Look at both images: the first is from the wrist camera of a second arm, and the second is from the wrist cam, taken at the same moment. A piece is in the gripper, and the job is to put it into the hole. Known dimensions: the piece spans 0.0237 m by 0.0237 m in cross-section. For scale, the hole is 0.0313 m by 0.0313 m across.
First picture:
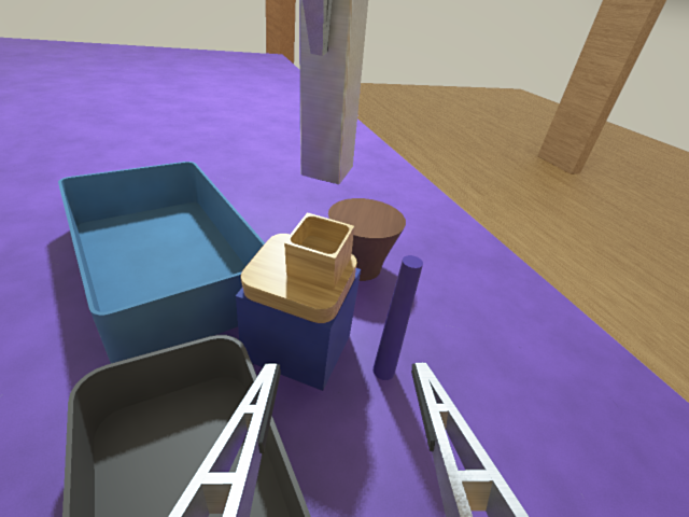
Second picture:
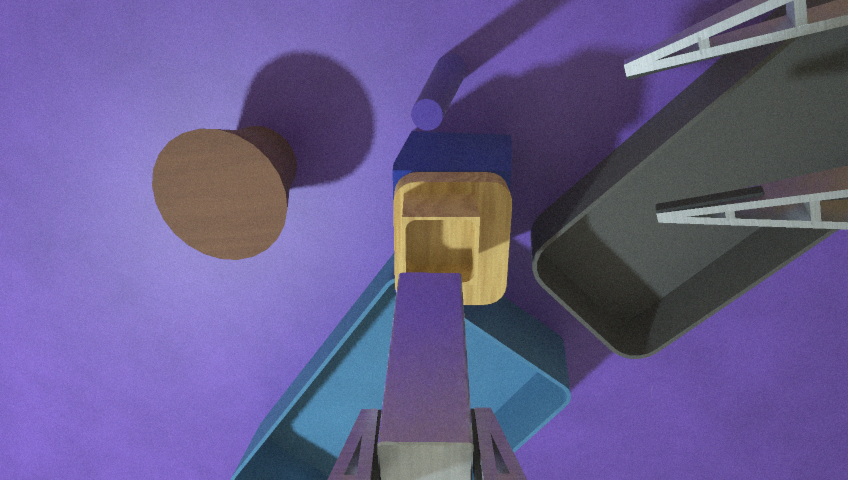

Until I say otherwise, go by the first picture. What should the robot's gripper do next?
Shift the piece 3 mm left and 4 mm towards the camera. Then slide it straight in.
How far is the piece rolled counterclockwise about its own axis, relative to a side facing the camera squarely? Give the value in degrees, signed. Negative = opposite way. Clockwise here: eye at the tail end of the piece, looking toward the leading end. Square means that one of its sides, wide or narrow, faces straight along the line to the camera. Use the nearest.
-20.6
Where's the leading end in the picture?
(327, 170)
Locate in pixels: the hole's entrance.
(320, 234)
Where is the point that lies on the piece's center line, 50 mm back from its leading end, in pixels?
(331, 78)
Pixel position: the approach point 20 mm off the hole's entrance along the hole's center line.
(320, 208)
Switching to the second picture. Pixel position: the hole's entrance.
(440, 251)
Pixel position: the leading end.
(430, 299)
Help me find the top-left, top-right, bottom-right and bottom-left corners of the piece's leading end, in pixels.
(399, 273), (460, 273), (459, 324), (401, 324)
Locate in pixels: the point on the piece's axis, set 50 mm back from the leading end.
(428, 382)
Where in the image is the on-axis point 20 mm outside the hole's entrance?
(441, 273)
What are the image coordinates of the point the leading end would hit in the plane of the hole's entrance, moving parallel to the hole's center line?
(428, 249)
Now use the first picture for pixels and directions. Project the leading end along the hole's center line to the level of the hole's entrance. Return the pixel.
(325, 229)
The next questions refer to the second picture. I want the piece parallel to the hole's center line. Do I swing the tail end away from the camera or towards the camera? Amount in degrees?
Away, 0.1°
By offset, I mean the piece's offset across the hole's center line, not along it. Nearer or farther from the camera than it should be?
nearer
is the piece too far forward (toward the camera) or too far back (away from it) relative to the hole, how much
too far forward, 1 mm
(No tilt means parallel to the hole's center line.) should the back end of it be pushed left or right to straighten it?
right
